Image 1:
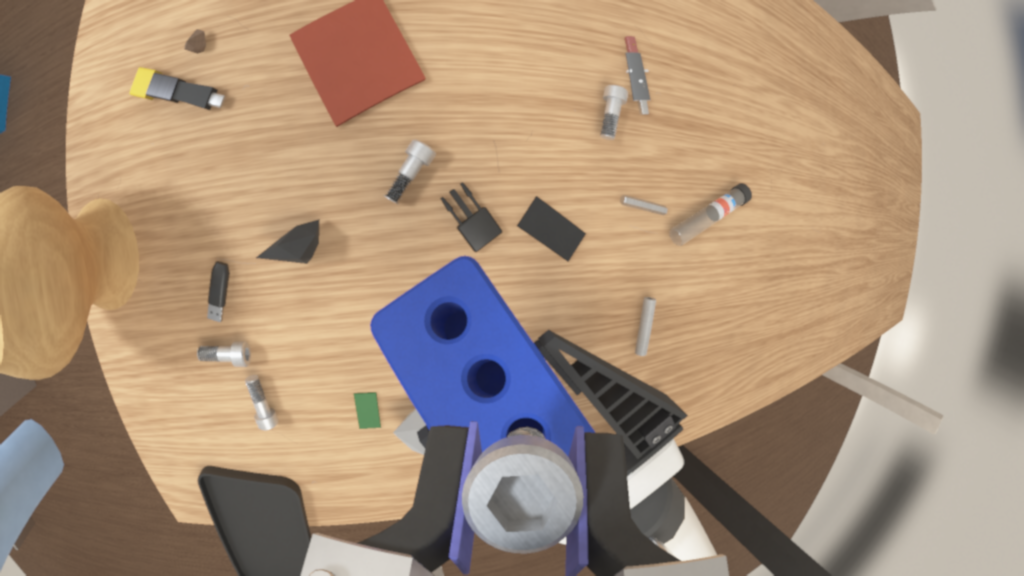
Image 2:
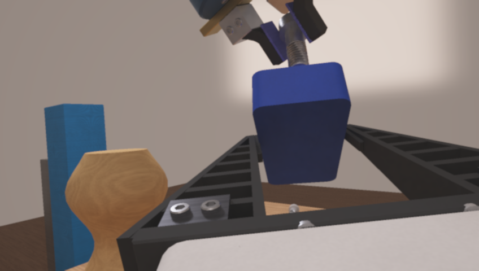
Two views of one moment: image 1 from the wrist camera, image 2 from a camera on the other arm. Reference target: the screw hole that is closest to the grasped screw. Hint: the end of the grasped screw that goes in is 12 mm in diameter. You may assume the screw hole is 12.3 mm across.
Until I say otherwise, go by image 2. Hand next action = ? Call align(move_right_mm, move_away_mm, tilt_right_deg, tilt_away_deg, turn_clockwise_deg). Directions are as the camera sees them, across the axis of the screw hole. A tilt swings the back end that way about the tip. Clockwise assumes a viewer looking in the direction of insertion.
align(-0.1, 0.0, 0, 0, 0)
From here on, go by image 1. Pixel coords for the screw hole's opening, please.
(525, 437)
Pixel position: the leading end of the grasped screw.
(525, 449)
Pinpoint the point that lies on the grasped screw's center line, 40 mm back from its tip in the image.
(522, 500)
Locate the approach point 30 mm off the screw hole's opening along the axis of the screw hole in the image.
(524, 459)
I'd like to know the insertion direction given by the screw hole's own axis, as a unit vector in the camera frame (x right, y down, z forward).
[0.06, 0.22, 0.97]
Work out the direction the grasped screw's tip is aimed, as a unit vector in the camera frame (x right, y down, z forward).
[0.06, 0.21, 0.98]
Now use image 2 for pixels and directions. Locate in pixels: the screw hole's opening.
(302, 96)
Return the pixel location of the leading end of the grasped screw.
(299, 70)
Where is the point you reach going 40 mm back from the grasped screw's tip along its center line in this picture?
(293, 24)
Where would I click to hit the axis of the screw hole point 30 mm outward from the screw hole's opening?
(297, 56)
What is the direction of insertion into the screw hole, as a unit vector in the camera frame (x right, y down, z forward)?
[-0.01, 0.84, -0.54]
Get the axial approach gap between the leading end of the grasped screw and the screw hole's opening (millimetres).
18.7 mm
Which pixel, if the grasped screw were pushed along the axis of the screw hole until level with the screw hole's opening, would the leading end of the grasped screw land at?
(302, 96)
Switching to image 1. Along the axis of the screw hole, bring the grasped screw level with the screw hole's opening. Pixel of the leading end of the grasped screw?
(526, 437)
